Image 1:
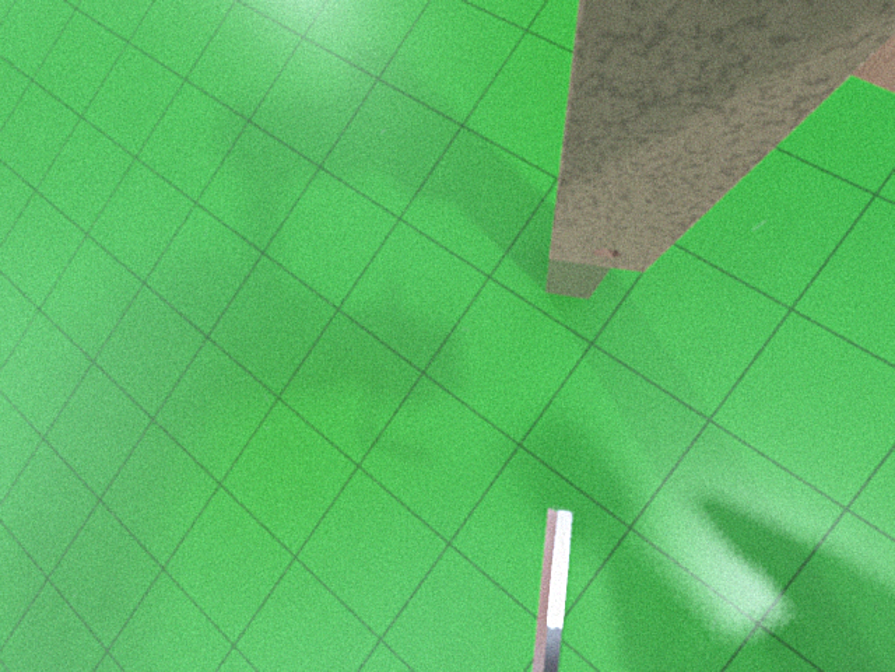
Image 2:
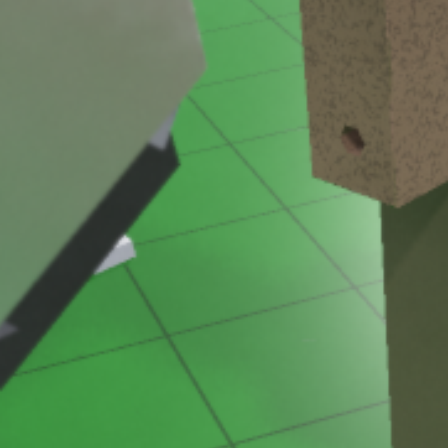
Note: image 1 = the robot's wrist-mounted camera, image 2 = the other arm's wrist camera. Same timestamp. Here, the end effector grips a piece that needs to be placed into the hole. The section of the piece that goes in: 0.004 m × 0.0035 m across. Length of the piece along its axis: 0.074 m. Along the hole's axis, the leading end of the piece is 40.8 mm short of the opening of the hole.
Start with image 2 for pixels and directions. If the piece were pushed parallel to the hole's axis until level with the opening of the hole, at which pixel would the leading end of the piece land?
(353, 135)
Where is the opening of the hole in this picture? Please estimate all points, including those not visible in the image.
(352, 140)
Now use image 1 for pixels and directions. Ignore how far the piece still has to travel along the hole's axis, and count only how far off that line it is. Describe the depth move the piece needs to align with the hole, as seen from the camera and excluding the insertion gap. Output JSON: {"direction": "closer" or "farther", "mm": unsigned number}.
{"direction": "farther", "mm": 0.9}
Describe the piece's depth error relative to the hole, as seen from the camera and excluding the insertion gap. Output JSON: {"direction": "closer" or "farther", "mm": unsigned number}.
{"direction": "closer", "mm": 0.9}
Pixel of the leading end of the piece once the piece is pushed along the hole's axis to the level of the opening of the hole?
(609, 251)
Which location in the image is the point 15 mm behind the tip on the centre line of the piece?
(551, 614)
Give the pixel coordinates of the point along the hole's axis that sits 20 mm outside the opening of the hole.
(583, 375)
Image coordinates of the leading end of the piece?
(561, 508)
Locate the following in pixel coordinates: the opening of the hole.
(606, 253)
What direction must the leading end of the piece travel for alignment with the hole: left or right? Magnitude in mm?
0.4 mm left
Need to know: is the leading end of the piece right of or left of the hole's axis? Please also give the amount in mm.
0.4 mm right
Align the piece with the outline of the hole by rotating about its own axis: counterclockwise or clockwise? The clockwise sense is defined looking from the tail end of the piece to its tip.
counterclockwise
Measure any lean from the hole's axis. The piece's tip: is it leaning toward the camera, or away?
away
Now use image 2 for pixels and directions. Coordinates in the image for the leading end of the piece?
(126, 247)
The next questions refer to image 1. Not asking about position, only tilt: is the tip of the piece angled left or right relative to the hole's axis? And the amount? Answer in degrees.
5.2° left
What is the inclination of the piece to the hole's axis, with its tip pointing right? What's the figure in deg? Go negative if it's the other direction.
-5.2
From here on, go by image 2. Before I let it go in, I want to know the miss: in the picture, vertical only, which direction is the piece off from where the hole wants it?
Up
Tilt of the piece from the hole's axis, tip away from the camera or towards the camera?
away
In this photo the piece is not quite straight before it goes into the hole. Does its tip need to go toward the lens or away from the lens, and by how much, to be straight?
Toward the lens, 6.9°
